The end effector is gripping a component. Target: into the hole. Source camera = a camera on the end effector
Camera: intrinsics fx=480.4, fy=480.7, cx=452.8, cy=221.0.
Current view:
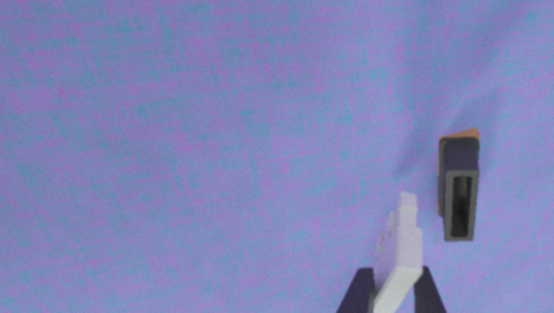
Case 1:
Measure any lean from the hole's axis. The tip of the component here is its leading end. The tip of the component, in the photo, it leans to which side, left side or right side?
right
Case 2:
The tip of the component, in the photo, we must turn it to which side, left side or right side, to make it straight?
left
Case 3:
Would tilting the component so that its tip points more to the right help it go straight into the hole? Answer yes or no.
no
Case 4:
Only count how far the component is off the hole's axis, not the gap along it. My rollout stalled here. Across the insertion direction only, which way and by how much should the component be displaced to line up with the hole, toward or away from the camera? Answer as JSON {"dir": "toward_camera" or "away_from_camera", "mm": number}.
{"dir": "away_from_camera", "mm": 10}
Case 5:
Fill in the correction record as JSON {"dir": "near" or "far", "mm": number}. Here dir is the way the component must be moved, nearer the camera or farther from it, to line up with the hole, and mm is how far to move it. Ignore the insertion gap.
{"dir": "far", "mm": 10}
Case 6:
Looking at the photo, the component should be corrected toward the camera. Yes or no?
No
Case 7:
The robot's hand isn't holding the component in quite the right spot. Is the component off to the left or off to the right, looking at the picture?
It's off to the left.
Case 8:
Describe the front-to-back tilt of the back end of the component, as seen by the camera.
Leaning away from the camera
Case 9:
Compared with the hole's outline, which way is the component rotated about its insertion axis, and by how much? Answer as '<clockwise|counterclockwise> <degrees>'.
clockwise 21
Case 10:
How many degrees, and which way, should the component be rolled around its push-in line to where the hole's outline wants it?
21° counterclockwise.
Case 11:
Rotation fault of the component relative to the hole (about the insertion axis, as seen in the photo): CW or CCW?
CW
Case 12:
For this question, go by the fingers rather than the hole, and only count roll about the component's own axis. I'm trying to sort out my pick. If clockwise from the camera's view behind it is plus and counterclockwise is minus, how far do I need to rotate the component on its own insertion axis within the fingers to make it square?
-21°
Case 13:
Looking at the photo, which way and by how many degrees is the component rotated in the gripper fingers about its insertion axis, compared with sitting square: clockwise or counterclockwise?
clockwise, 21°
